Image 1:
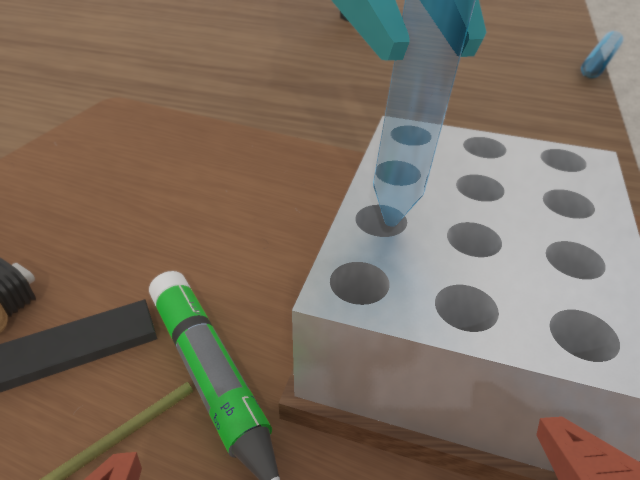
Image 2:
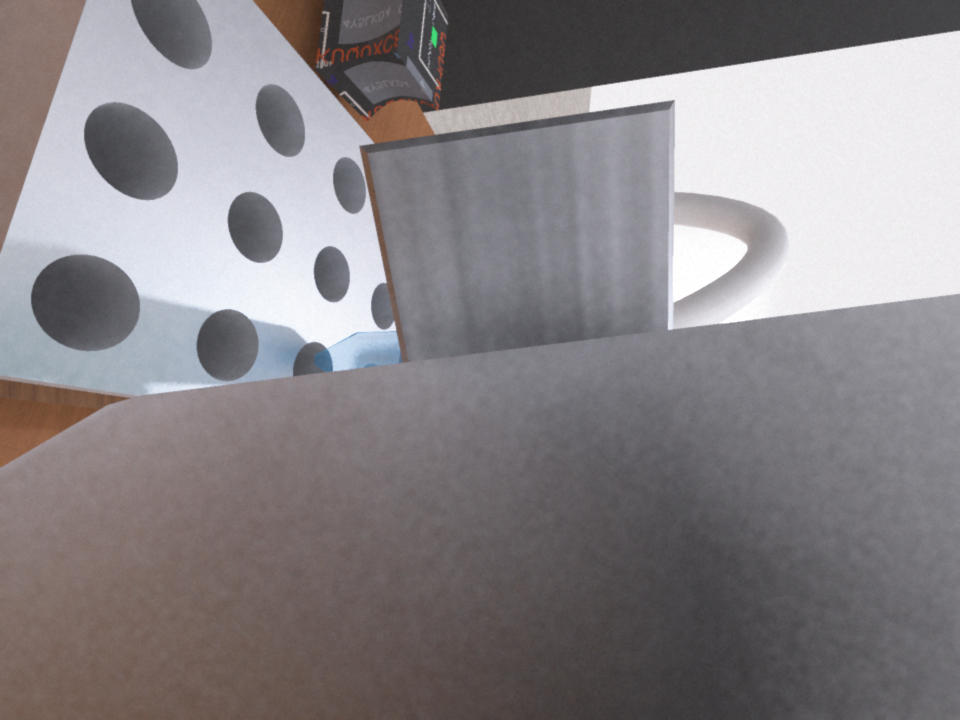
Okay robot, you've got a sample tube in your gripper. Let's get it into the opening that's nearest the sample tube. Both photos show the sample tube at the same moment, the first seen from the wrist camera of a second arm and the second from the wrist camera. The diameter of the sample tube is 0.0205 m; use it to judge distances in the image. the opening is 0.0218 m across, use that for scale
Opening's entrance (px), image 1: (381, 220)
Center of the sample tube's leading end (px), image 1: (390, 222)
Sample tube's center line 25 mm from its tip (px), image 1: (401, 172)
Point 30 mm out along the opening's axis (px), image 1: (389, 158)
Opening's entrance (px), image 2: (313, 370)
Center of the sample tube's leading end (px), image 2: (318, 360)
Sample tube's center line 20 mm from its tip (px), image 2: (363, 360)
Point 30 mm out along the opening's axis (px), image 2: (382, 375)
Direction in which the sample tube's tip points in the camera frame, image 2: [-0.94, 0.00, 0.35]
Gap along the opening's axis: 0 mm
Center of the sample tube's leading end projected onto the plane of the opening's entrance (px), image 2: (317, 360)
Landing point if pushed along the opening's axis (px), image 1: (390, 223)
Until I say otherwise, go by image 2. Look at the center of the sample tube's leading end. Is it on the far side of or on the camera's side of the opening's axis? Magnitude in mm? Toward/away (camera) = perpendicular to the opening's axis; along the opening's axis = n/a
2 mm to the far side
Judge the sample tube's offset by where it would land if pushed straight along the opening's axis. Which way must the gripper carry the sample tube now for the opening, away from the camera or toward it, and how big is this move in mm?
Toward the camera, 2 mm.
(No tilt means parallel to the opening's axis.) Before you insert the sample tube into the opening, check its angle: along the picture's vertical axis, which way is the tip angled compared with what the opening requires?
Down
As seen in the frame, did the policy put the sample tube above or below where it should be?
Above
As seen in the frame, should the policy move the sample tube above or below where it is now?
Below
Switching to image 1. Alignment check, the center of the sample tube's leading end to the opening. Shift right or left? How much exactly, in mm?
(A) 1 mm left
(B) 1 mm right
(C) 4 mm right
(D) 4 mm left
D
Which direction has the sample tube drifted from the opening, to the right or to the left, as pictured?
It has drifted to the right.
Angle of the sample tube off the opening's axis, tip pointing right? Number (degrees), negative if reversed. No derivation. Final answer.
-3
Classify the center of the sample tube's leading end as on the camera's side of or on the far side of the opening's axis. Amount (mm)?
1 mm to the camera's side
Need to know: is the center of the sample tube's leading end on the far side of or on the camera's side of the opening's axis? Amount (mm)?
1 mm to the camera's side
